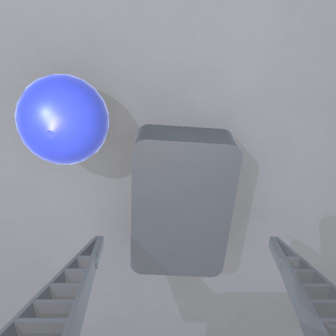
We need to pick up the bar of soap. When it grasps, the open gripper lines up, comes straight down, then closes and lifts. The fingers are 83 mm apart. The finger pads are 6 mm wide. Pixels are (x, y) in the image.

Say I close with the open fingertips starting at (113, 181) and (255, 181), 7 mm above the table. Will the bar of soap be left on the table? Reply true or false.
false
